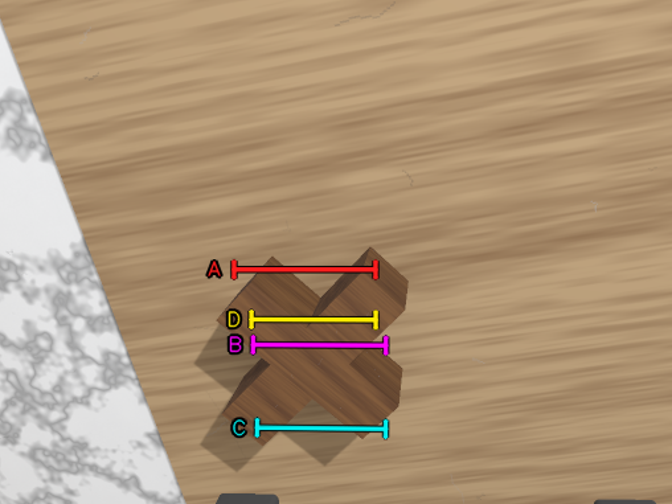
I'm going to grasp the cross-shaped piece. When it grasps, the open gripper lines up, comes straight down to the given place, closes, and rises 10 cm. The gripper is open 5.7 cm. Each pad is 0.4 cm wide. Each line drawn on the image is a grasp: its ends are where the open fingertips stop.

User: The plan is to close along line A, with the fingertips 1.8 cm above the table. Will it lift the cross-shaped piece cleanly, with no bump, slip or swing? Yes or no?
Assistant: No
